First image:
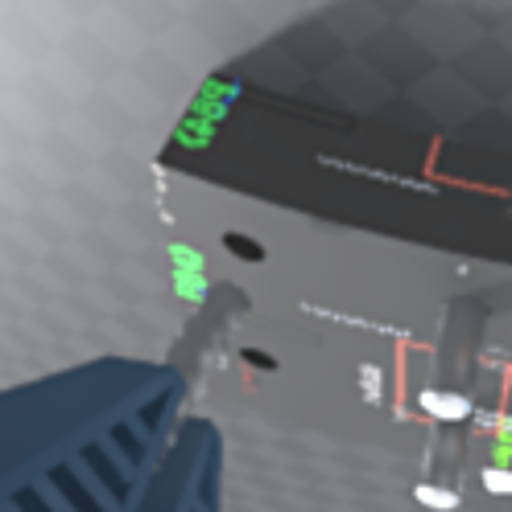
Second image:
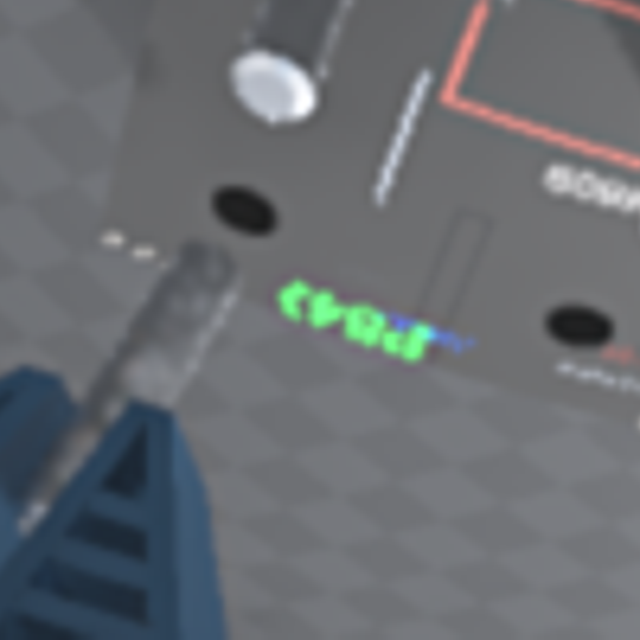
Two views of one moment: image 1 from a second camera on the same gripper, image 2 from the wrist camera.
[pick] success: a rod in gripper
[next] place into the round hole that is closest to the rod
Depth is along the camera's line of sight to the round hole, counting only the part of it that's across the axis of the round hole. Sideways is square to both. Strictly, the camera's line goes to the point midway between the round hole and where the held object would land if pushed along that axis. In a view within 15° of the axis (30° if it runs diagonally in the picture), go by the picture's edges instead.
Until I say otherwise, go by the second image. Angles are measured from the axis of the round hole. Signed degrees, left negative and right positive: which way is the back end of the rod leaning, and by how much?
-7.6°

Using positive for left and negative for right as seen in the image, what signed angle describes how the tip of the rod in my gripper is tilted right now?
-7.6°

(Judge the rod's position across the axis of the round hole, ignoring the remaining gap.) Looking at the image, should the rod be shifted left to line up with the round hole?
No

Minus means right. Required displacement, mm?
-1 mm

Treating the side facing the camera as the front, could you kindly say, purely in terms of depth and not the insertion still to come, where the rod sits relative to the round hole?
In front of it

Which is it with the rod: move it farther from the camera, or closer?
Move it farther from the camera, 1 mm.
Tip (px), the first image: [232, 292]
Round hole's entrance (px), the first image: [243, 247]
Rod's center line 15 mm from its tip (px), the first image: [182, 374]
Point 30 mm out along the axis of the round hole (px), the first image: [159, 435]
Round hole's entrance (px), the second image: [244, 211]
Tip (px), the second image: [214, 260]
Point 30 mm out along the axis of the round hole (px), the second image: [147, 482]
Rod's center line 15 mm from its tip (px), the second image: [135, 389]
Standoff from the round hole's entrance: 8 mm
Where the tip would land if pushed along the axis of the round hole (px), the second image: [238, 197]
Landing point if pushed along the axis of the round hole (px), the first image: [252, 247]
